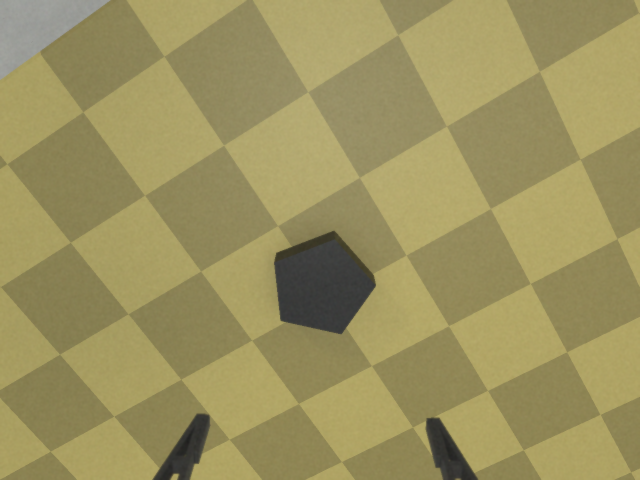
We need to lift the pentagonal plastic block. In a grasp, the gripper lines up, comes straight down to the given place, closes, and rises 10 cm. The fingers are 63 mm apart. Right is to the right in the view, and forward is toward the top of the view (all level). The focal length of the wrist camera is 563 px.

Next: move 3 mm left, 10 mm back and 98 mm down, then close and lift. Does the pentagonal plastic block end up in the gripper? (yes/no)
no

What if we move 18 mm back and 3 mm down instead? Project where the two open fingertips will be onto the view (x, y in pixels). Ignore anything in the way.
(215, 460) and (420, 464)

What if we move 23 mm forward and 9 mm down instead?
(210, 336) and (425, 339)
